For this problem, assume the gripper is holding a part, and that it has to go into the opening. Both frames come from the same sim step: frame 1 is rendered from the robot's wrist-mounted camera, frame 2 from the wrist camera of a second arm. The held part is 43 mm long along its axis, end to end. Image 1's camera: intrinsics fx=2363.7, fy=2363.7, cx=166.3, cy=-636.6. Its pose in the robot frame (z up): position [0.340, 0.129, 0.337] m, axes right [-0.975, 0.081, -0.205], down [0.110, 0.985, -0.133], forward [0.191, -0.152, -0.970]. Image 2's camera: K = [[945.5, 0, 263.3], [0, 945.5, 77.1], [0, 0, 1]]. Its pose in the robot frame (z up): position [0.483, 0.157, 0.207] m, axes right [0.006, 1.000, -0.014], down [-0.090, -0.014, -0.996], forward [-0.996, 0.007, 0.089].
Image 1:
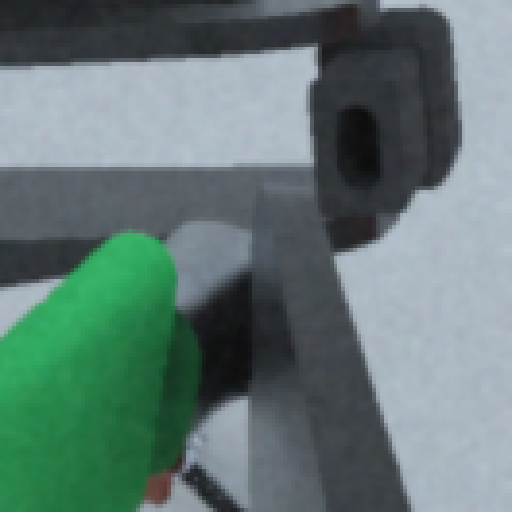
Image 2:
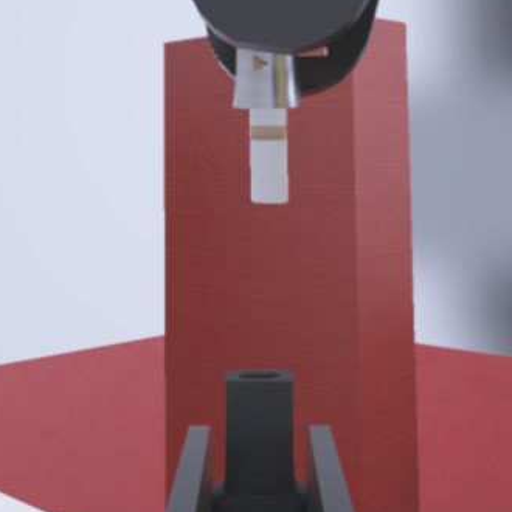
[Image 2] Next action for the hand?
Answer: Tilt the part's back end 10° farther from the camera, pivoting on its leading end. Roll it 15° counterclockwise, as seen from its back end. Shift the part 1 mm left and 1 mm farther from the camera. Then push it straight in.

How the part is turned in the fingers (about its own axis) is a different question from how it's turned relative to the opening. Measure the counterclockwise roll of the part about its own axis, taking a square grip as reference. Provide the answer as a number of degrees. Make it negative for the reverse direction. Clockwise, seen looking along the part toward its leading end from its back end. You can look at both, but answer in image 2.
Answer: -9
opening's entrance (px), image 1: [357, 148]
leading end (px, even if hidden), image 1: [298, 253]
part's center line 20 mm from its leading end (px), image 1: [162, 348]
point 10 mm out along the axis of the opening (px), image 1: [335, 181]
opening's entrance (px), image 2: [258, 375]
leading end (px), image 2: [269, 201]
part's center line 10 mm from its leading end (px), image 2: [268, 122]
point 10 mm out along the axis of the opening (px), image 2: [258, 293]
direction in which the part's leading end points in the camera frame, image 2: [0.02, 1.00, 0.09]
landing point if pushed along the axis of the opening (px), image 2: [270, 376]
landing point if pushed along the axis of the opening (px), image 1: [349, 172]

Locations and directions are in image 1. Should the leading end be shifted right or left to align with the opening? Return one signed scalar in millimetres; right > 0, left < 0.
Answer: 0

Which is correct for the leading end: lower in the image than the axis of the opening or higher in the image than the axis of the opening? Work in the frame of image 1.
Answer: lower

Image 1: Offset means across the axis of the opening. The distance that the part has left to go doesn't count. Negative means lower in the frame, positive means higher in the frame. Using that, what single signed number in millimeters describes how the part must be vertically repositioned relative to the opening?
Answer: +2 mm
